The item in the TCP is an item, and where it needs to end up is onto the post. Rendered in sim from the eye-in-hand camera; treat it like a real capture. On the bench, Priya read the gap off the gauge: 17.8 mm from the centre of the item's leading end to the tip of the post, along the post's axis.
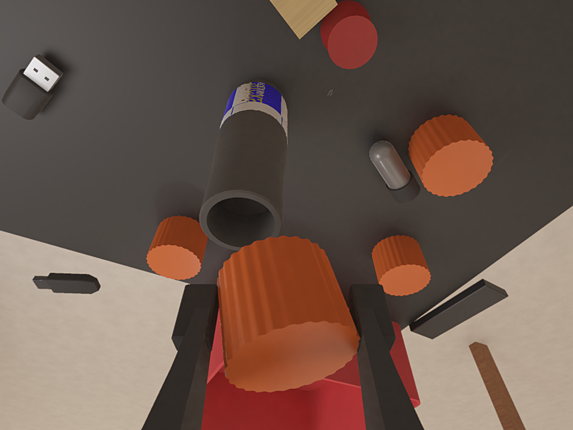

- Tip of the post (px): (241, 224)
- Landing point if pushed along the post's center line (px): (275, 235)
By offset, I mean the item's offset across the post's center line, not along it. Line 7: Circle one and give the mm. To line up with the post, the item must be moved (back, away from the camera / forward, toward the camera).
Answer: Forward, toward the camera, 4 mm
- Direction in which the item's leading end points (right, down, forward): [-0.21, -0.65, 0.73]
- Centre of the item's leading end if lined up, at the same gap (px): (235, 264)
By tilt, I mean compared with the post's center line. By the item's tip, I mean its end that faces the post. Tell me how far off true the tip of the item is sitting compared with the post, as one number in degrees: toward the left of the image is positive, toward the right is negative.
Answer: 12°
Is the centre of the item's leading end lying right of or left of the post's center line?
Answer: Right
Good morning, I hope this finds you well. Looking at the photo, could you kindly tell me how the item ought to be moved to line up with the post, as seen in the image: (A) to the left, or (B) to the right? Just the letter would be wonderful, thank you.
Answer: A
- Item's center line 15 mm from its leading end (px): (284, 318)
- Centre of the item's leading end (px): (274, 276)
